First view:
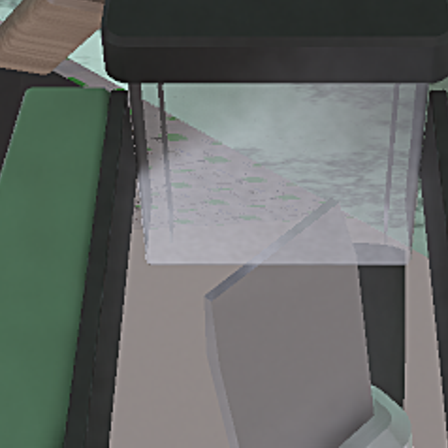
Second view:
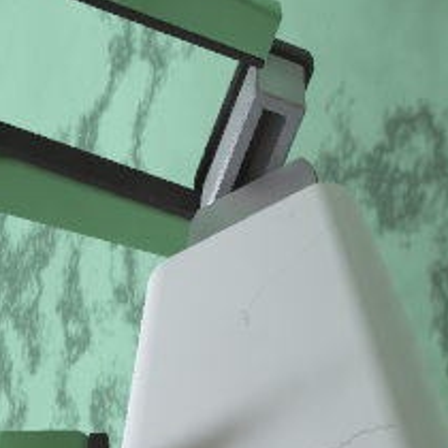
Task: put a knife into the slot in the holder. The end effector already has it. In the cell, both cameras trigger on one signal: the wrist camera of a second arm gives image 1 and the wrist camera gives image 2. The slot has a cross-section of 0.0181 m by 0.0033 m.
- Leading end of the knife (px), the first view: [273, 247]
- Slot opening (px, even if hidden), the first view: [278, 233]
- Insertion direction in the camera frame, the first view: [0.00, -0.77, -0.64]
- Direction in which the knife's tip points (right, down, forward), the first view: [-0.11, -0.76, -0.64]
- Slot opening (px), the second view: [249, 176]
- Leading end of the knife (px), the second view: [251, 186]
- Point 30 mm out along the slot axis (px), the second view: [244, 259]
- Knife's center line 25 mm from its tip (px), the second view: [256, 234]
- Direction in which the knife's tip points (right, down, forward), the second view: [-0.05, -0.30, 0.95]
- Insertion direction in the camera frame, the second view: [0.00, -0.40, 0.92]
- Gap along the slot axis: 2 mm
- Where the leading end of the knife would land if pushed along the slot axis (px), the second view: [251, 180]
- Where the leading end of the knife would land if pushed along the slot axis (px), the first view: [273, 229]
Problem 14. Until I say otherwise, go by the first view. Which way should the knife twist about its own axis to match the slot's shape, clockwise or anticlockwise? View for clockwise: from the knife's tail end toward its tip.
Anticlockwise
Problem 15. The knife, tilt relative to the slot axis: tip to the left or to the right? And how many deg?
6.3° left
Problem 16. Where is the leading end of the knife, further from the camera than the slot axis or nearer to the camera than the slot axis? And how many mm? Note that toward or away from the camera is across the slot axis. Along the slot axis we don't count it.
0 mm
